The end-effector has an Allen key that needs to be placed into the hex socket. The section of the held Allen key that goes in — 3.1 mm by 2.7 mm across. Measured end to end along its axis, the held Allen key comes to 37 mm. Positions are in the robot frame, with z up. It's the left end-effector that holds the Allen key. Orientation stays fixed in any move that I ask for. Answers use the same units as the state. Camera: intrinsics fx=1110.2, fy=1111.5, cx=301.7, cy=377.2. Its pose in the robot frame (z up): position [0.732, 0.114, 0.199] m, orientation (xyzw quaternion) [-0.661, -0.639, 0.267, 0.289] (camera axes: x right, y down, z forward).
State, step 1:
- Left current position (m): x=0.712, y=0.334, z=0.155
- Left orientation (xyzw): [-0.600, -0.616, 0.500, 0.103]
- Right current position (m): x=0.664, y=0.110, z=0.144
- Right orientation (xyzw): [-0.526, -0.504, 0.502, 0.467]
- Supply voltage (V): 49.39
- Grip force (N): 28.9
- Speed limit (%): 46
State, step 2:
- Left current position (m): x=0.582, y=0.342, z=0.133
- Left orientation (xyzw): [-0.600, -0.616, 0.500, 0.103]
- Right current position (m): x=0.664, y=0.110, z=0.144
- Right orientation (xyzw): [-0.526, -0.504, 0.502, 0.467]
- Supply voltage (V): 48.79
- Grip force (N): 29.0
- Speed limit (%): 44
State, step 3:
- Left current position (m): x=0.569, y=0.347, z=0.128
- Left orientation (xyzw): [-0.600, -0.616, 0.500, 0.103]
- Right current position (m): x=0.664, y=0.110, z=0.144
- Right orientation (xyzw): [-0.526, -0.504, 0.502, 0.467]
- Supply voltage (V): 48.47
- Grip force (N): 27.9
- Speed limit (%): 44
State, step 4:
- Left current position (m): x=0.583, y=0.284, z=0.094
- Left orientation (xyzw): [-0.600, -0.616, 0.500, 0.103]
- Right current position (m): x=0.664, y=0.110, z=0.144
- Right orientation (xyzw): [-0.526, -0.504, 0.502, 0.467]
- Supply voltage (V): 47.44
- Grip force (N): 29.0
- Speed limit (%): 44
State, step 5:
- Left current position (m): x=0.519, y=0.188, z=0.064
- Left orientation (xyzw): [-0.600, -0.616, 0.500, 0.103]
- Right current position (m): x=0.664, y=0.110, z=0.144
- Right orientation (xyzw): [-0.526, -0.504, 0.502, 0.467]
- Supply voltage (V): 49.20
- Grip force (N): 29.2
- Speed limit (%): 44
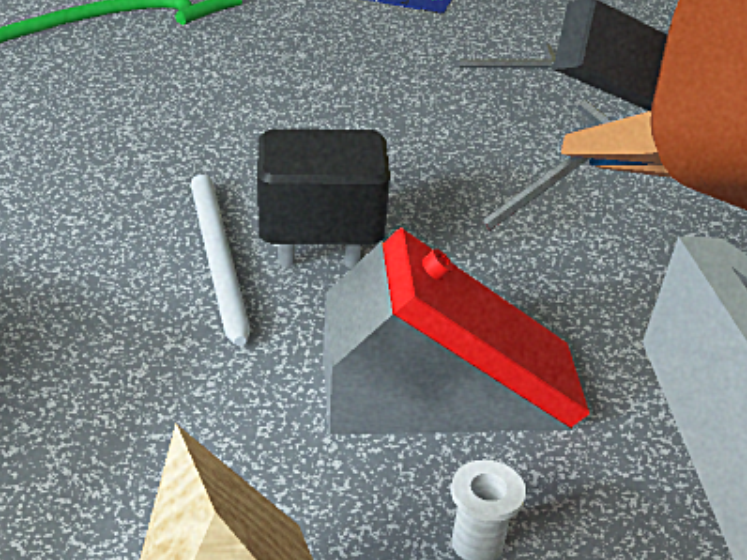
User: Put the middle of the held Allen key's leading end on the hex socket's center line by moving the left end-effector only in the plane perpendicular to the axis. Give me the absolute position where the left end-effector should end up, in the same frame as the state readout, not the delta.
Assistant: x=0.517, y=0.188, z=0.064

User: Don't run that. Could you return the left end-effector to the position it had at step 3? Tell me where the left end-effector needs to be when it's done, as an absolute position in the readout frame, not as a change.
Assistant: x=0.569, y=0.347, z=0.128

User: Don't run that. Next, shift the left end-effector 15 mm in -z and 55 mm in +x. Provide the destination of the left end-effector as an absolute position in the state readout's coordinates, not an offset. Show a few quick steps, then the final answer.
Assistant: Now at x=0.519, y=0.188, z=0.064
Move by x=0.055, y=0.000, z=-0.015
x: 0.519 + 0.055 = 0.574
y: 0.188 + 0.000 = 0.188
z: 0.064 - 0.015 = 0.049
=> x=0.574, y=0.188, z=0.049
